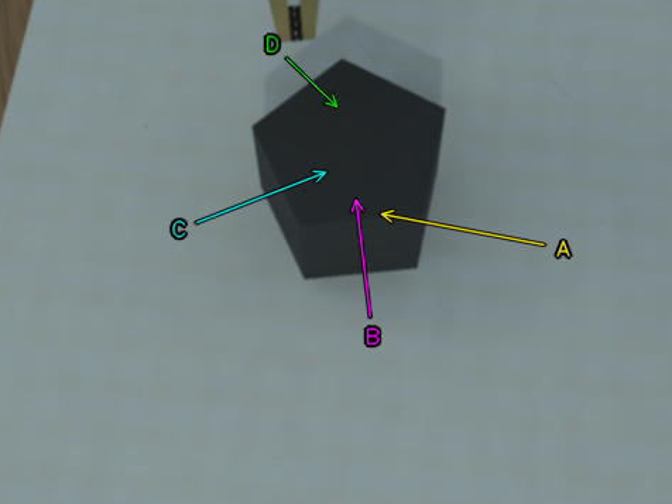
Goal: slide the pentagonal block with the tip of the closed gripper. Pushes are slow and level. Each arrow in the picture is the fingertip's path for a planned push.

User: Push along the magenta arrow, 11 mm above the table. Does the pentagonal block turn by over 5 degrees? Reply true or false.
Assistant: false
